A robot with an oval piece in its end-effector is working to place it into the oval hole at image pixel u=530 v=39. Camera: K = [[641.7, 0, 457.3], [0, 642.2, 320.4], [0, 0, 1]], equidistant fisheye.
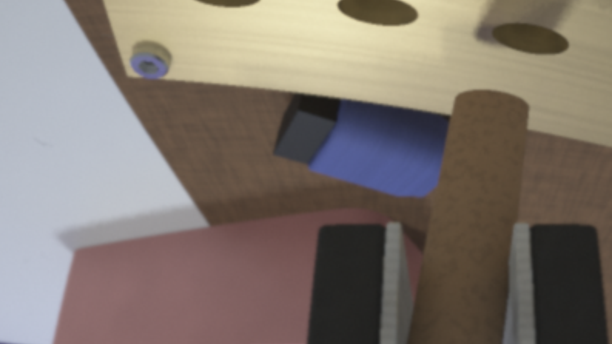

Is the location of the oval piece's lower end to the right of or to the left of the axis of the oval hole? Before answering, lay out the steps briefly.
Leading end at (491, 103), oval hole at (530, 39)
Gap along the axis ≈ 8.5 mm
Pushed straight in, it lands at (493, 58)
Its miss has a component of 37.0 px to the left
Scale that way ≈ 7.01 px/mm
Offset = 37.0 / 7.01 = 5.3 mm
=> left
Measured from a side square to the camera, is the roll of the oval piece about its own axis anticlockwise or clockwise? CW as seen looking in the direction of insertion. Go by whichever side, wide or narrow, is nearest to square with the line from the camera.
anticlockwise
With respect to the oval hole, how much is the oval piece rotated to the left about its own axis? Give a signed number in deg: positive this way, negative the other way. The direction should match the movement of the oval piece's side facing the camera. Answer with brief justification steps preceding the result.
Across its leading end, its midline runs from (455, 99) to (528, 108)
Matched to the oval hole, that would run from (456, 93) to (527, 113)
So it's rolled about 13° to the left
=> 13
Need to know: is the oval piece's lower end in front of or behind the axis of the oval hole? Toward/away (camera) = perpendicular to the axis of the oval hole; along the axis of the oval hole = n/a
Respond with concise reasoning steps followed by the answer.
Leading end at (491, 103), oval hole at (530, 39)
Gap along the axis ≈ 8.5 mm
Pushed straight in, it lands at (493, 58)
Its miss has a component of 19.8 px away from the viewer
Scale that way ≈ 4.56 px/mm
Offset = 19.8 / 4.56 = 4.3 mm
=> behind
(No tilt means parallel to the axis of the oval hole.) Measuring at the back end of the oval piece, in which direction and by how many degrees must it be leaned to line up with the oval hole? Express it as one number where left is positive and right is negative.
-4°
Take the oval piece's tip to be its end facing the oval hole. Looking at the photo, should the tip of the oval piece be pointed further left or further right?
It should be pointed further left.
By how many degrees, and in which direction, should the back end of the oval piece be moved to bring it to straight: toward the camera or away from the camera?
8°, away from the camera
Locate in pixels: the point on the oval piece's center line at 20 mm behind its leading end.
(473, 220)
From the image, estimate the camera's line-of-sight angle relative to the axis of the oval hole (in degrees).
47
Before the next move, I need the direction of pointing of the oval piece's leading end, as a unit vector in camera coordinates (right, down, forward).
[0.14, -0.90, 0.42]
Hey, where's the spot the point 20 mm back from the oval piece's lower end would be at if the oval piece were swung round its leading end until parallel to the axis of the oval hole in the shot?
(486, 232)
